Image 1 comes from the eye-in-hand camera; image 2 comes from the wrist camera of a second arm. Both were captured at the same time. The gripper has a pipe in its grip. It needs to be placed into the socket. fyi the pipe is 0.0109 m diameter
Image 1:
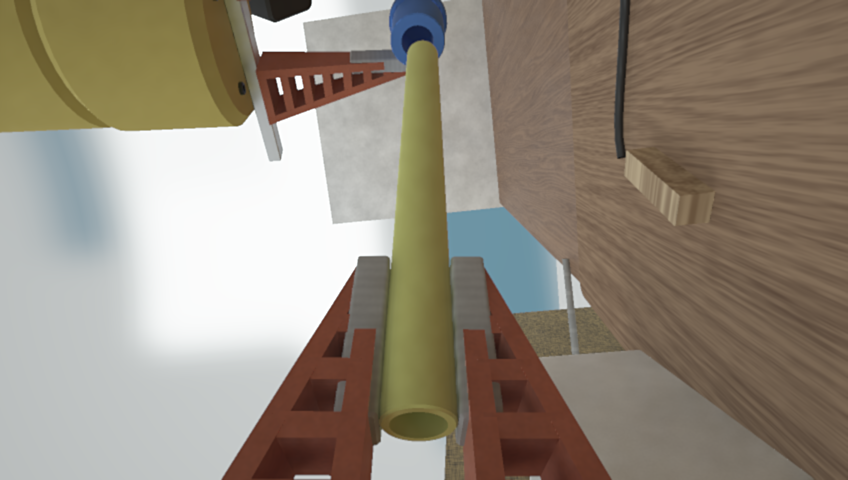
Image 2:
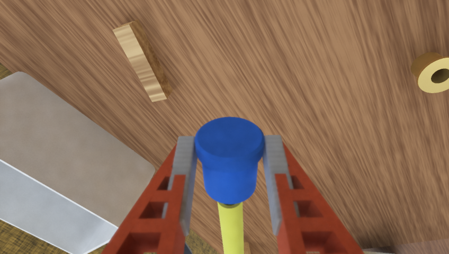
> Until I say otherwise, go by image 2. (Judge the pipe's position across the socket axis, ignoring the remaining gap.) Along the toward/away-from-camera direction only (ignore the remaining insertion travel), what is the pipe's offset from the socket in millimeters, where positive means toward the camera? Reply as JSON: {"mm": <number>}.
{"mm": -2}

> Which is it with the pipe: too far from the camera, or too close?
Too far from the camera, 2 mm.

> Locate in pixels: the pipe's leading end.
(229, 197)

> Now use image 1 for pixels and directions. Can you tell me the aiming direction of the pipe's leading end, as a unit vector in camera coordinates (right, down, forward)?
[0.00, -0.68, 0.73]

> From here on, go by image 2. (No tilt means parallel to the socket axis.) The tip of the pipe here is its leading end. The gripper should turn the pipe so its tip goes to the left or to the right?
So the tip goes to the right.

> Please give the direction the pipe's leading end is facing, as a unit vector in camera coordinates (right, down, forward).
[-0.06, -0.80, -0.59]

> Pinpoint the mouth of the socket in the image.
(230, 182)

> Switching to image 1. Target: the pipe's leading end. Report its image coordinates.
(422, 56)

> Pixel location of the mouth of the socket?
(417, 42)

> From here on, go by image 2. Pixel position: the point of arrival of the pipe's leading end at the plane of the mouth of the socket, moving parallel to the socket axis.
(229, 178)

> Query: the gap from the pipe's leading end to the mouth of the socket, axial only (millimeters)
12 mm

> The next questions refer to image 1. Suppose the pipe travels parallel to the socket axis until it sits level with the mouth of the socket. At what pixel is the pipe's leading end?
(422, 43)

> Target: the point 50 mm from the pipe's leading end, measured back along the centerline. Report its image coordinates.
(421, 128)

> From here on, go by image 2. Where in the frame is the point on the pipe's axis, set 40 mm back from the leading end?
(233, 244)

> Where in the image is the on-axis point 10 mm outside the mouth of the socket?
(230, 198)

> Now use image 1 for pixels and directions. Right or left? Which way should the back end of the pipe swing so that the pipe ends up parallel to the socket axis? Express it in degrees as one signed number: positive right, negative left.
0.3
